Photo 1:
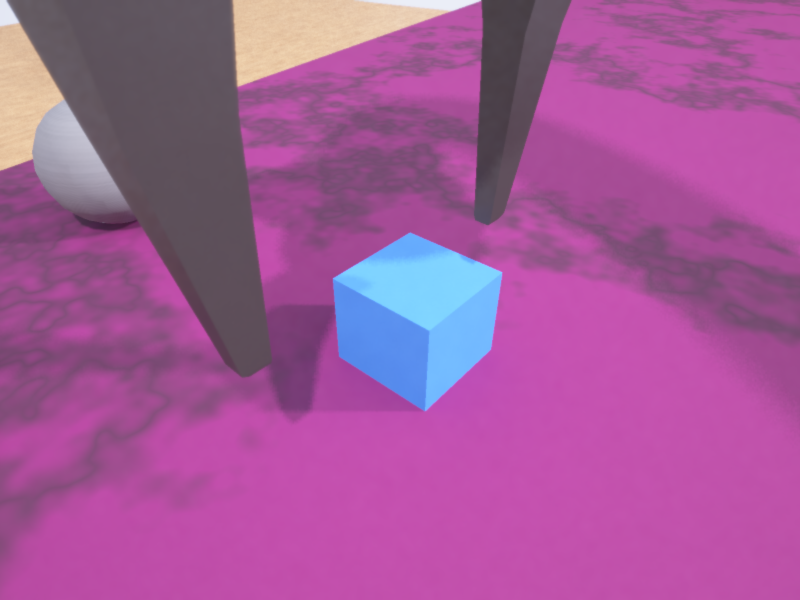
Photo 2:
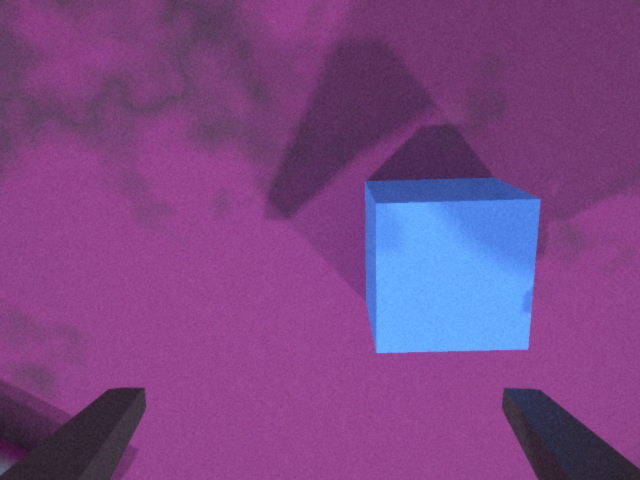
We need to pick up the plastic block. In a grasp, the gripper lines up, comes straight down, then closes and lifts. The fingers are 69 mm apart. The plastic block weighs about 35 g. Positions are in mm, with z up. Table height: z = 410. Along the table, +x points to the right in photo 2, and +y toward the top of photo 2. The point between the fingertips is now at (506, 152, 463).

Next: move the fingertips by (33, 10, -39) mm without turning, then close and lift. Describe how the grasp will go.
It's held firmly, and lifts cleanly.
